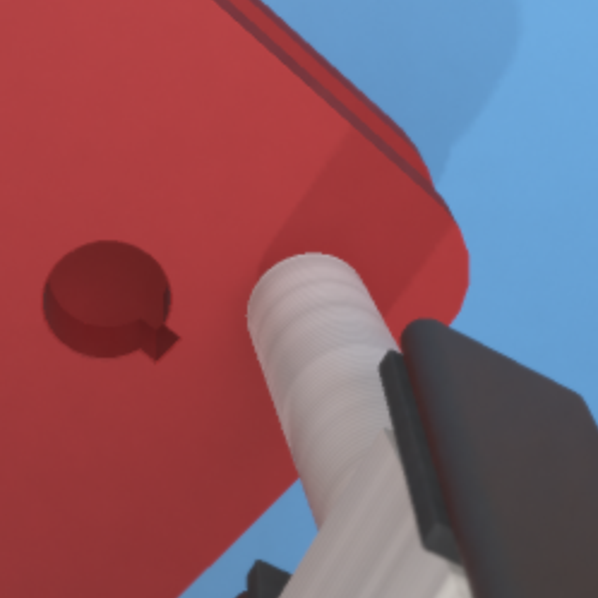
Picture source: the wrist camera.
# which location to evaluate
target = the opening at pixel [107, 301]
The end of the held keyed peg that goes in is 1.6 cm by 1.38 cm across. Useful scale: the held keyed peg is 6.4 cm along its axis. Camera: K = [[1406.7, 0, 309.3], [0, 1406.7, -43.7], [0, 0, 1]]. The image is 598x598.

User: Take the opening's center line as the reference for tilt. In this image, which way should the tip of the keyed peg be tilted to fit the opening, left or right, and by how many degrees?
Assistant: Right, 6 degrees
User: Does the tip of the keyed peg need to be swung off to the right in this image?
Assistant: Yes.
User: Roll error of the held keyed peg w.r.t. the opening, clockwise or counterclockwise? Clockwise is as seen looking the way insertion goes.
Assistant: Counterclockwise
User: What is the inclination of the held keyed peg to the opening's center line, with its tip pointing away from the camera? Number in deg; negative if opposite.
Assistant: -1
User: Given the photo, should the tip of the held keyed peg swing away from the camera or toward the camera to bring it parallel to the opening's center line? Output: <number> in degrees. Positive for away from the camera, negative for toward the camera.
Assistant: +1
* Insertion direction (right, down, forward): [-0.11, -0.21, 0.97]
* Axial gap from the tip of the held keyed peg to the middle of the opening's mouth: 3 mm
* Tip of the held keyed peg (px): (307, 310)
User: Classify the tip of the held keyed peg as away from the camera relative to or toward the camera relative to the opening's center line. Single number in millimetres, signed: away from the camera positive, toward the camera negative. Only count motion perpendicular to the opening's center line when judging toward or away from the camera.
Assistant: +2
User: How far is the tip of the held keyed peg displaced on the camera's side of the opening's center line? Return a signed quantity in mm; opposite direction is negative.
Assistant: -2
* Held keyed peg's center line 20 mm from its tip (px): (349, 404)
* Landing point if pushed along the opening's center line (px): (305, 299)
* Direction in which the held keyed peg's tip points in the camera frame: [-0.20, -0.22, 0.95]
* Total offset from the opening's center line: 22 mm
